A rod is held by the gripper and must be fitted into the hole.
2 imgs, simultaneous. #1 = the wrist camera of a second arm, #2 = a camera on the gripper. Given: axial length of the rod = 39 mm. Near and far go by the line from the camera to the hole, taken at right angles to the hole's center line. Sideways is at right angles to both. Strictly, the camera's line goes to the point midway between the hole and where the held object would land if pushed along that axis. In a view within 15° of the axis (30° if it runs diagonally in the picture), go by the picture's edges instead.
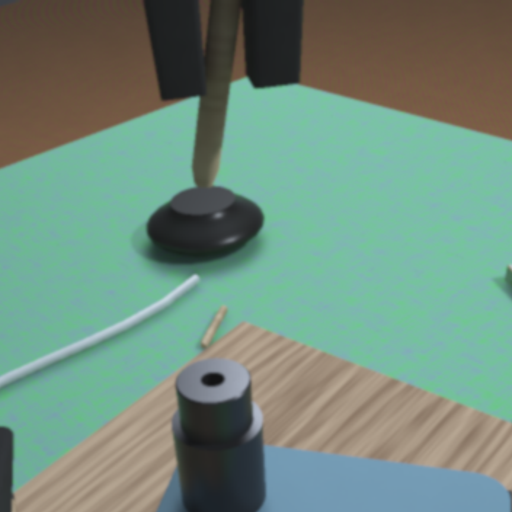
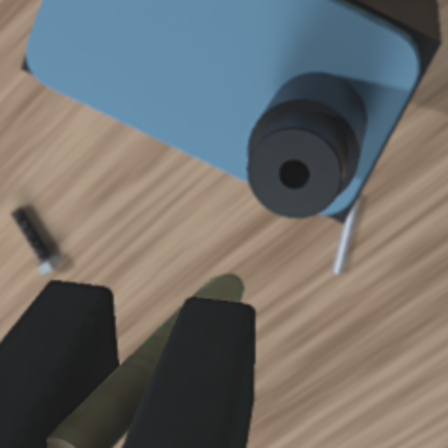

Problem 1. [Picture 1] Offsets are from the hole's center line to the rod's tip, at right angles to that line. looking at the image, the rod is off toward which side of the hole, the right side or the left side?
the right side
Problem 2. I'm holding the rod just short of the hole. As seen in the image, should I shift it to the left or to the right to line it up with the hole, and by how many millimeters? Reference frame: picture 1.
To the left, 1.7 mm
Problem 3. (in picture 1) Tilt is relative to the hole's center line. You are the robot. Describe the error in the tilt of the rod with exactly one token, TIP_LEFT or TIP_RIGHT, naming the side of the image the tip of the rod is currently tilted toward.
TIP_LEFT
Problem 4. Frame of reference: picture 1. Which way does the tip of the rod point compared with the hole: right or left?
Left
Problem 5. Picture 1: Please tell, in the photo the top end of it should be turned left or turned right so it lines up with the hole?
left
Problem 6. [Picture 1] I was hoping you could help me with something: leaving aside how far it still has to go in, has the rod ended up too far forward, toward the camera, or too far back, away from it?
forward
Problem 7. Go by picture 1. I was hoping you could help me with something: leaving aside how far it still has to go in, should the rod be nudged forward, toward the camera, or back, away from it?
back
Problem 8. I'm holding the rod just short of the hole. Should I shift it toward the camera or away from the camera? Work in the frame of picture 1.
I should shift it away from the camera.
